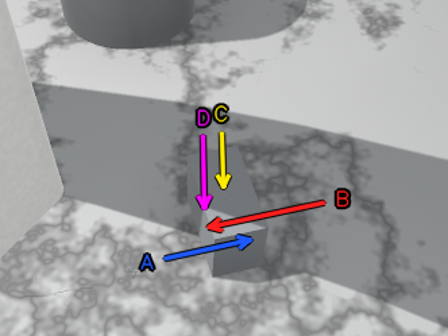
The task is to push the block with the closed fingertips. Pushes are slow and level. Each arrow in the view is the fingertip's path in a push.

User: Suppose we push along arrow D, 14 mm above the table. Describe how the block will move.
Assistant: It slides, and turns counterclockwise by about 20° (seen from above).
